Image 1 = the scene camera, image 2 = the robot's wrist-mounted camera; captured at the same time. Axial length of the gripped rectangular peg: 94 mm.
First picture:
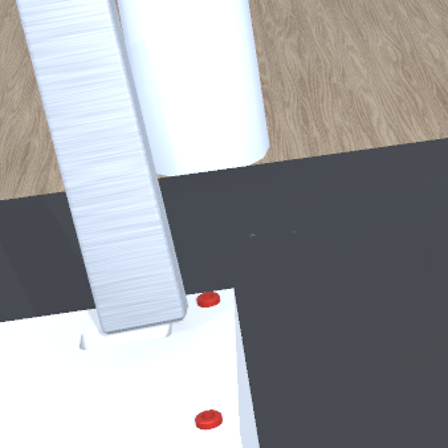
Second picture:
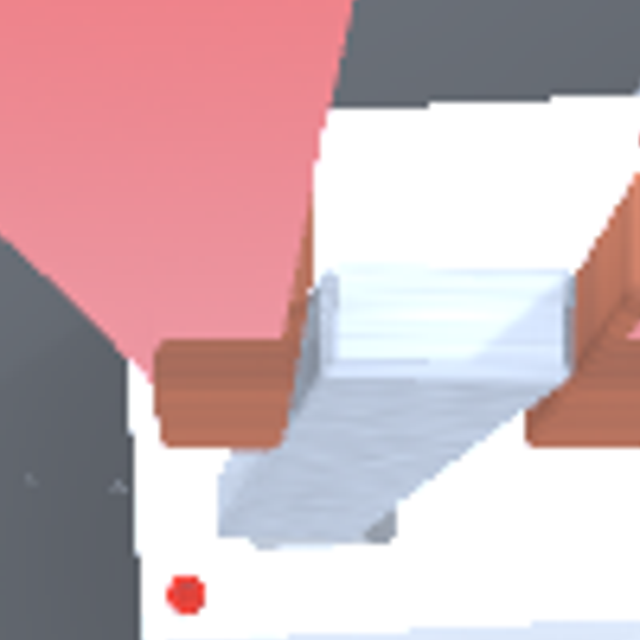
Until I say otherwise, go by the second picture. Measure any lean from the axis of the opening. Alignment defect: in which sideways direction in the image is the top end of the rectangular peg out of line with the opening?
Right

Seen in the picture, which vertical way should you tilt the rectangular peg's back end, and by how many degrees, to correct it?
Up, 5°

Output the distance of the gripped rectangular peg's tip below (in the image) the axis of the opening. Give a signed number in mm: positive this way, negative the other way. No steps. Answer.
+0.3

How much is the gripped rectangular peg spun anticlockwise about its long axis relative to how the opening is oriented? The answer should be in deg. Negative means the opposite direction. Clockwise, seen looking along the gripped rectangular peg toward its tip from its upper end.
-3
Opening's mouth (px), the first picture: (126, 334)
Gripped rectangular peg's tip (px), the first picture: (146, 322)
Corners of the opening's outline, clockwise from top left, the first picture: (81, 331), (172, 318), (171, 336), (78, 350)
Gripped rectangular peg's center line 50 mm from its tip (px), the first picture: (89, 95)
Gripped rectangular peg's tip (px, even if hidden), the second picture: (286, 507)
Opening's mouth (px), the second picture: (322, 509)
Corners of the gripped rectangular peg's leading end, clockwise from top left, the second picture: (222, 483), (349, 485), (349, 531), (222, 530)
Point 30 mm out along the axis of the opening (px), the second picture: (343, 444)
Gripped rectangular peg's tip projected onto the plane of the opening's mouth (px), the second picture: (285, 511)
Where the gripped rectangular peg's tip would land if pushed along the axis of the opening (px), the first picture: (148, 330)

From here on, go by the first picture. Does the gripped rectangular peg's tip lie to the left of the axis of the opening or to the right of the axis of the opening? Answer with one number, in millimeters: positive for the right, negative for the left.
+4.6

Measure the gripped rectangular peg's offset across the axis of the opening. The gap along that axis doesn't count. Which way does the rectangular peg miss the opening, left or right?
right
